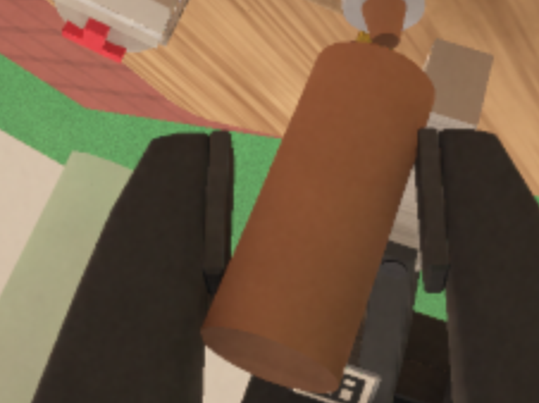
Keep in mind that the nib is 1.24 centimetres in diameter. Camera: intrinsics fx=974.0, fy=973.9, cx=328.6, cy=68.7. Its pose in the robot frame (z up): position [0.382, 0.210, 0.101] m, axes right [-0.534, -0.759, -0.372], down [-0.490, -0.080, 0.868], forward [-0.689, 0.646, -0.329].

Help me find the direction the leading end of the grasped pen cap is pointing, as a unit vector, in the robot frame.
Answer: [-0.15, 0.15, -0.98]
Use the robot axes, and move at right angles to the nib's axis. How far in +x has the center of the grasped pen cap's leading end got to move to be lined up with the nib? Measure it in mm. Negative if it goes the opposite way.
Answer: -0.2
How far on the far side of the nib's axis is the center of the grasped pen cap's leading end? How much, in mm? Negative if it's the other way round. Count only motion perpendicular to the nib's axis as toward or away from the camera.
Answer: 0.6
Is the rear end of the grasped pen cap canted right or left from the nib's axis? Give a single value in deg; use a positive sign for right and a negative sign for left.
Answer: -20
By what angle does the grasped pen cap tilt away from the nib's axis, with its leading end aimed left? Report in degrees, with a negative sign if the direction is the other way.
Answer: -20
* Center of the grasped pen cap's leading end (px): (375, 79)
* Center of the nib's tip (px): (386, 41)
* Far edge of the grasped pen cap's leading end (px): (378, 112)
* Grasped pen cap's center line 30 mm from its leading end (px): (295, 289)
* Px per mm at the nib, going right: 7.6
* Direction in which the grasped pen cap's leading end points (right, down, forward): [0.33, -0.79, 0.52]
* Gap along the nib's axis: 5.5 mm
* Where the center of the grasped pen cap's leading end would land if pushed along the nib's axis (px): (373, 45)
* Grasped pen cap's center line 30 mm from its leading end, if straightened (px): (387, 299)
